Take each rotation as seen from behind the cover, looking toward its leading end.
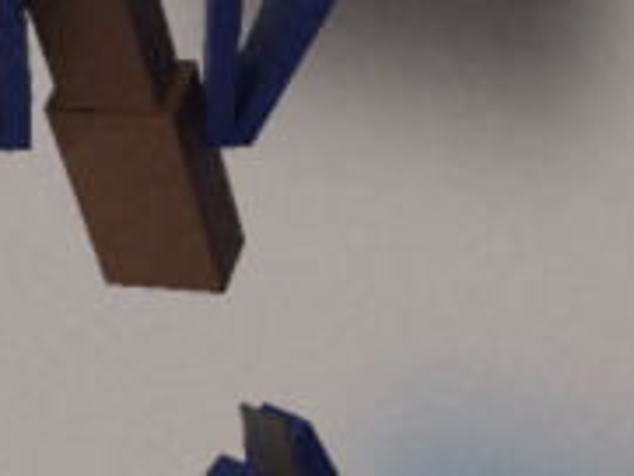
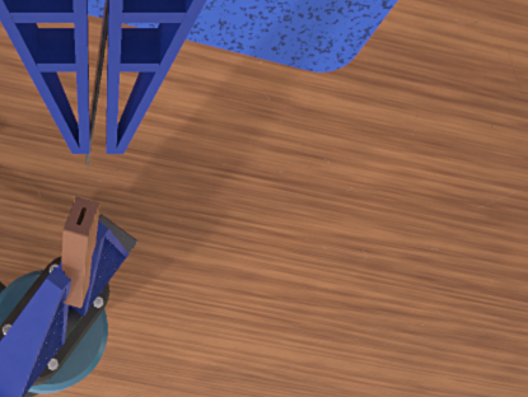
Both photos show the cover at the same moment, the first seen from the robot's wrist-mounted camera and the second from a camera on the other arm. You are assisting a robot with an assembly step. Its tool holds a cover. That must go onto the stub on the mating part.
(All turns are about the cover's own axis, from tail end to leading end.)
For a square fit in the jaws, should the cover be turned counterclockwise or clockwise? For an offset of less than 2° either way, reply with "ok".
counterclockwise
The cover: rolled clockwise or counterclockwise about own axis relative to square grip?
clockwise
